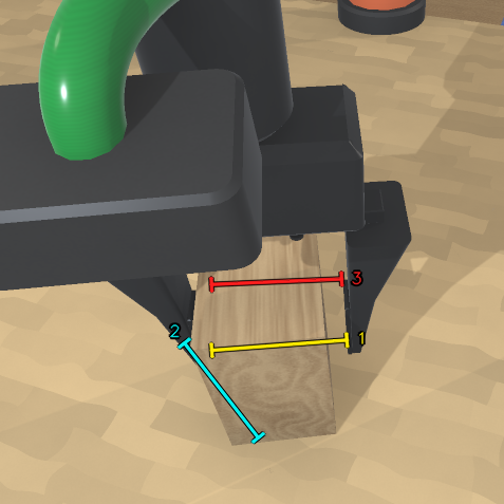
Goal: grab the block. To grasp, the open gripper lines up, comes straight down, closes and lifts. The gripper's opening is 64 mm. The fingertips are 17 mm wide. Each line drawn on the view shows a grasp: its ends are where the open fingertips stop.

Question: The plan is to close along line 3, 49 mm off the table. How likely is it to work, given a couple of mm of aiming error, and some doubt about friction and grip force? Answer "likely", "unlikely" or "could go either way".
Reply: likely
